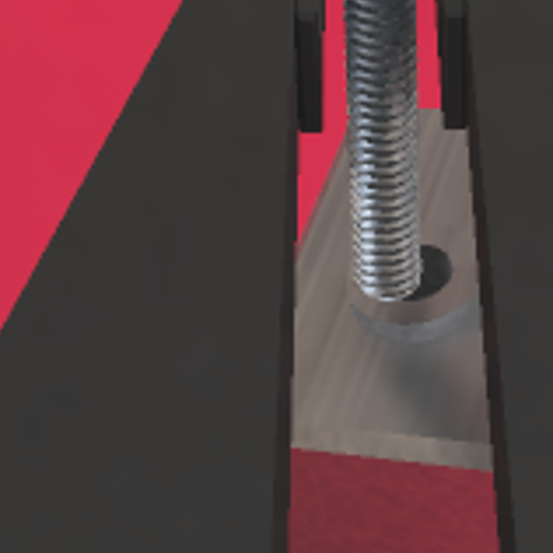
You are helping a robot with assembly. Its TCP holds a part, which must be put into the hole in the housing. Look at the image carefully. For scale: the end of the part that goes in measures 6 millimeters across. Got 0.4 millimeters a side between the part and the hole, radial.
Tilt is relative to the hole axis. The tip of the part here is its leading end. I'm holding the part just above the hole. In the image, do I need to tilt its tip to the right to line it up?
Yes
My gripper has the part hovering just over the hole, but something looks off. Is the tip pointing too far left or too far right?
Too far left.
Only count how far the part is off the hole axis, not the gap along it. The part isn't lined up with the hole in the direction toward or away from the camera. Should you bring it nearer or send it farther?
Farther
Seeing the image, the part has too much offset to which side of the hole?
The left
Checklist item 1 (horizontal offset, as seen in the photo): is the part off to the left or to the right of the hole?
Left
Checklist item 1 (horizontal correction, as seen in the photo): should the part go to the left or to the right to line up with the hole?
Right
